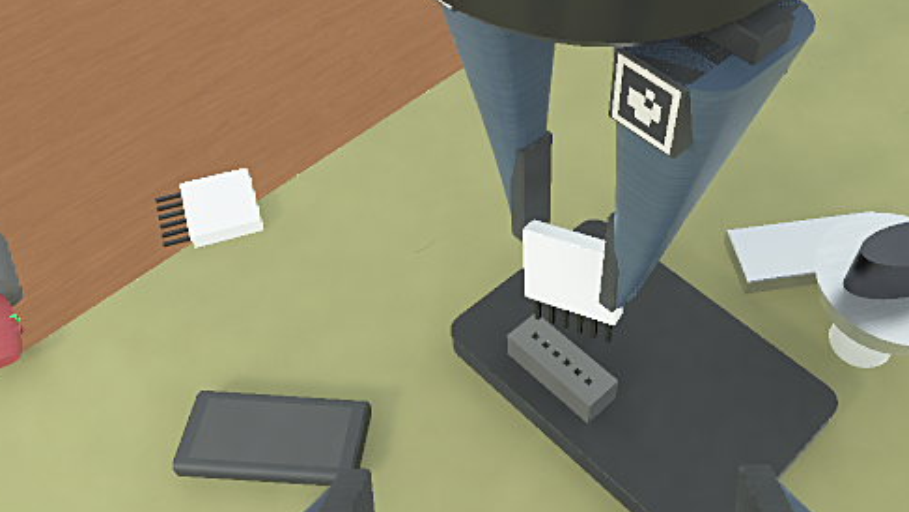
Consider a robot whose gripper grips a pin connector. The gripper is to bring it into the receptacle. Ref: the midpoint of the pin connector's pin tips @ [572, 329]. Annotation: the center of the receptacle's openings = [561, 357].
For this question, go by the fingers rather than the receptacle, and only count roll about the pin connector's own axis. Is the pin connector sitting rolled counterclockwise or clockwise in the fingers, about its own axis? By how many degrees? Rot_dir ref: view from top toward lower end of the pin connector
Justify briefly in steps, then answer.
Across its lower end, its midline runs from [536, 317] to [610, 342]
Square in the fingers, that would run from [543, 310] to [602, 349]
So it's rolled about 19° counterclockwise
Answer: Counterclockwise, 19°
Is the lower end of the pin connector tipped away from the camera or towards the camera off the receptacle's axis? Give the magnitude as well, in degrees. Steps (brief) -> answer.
If it were straight, the pin connector would be seen about 34° from end-on
It's seen about 45° from end-on
Its top leans 45 - 34 = 11° away from the camera, so its lower end points towards the camera
Answer: Towards, 11°
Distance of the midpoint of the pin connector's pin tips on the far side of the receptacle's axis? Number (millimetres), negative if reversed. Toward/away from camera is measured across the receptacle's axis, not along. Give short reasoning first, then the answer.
Lower end at [572, 329], receptacle at [561, 357]
Gap along the axis ≈ 12.5 mm
Pushed straight in, it lands at [571, 350]
Its miss has a component of 8.2 px away from the camera
Scale that way ≈ 2.46 px/mm
Offset = 8.2 / 2.46 = 3.3 mm
Answer: 3.3
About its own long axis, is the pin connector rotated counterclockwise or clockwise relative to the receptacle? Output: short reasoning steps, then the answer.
Across its lower end, its midline runs from [536, 317] to [610, 342]
Matched to the receptacle, that would run from [543, 309] to [602, 350]
So it's rolled about 19° counterclockwise
Answer: Counterclockwise
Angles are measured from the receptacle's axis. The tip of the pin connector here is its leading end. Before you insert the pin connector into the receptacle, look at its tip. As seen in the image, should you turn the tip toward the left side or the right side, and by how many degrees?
The left side, 2 degrees
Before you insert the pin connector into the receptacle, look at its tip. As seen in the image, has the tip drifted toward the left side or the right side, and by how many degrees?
The right side, 2 degrees
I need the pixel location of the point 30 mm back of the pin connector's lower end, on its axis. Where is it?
[573, 259]
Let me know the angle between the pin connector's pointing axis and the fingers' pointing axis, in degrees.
11°
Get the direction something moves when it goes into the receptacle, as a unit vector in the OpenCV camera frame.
[-0.04, 0.56, 0.83]
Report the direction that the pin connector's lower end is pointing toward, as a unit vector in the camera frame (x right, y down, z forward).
[-0.01, 0.71, 0.70]
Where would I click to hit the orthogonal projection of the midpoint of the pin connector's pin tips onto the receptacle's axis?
[562, 337]
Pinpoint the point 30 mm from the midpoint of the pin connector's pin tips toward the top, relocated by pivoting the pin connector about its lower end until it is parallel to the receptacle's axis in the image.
[576, 273]
